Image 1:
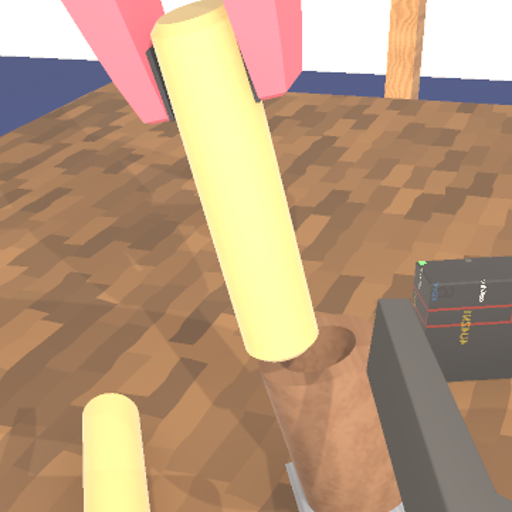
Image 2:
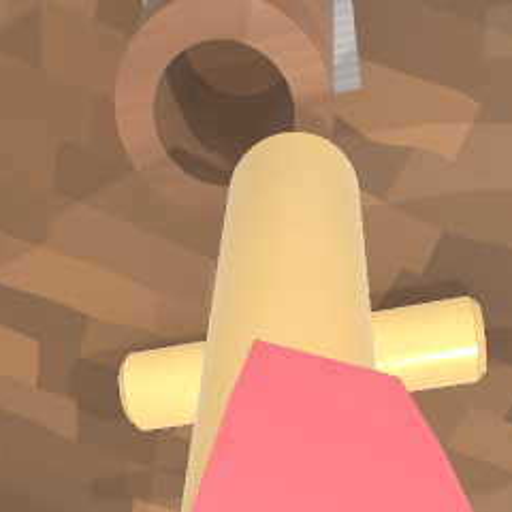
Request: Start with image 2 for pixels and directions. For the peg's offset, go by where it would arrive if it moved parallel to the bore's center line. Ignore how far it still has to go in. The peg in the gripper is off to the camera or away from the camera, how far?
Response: Away from the camera, 4.6 mm.
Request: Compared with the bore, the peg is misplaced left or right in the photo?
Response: Right
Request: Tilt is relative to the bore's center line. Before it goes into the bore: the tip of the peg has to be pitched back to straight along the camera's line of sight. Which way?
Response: Toward the lens
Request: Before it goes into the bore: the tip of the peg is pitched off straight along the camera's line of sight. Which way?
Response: Away from the lens
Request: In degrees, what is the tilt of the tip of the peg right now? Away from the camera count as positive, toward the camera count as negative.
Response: +3°
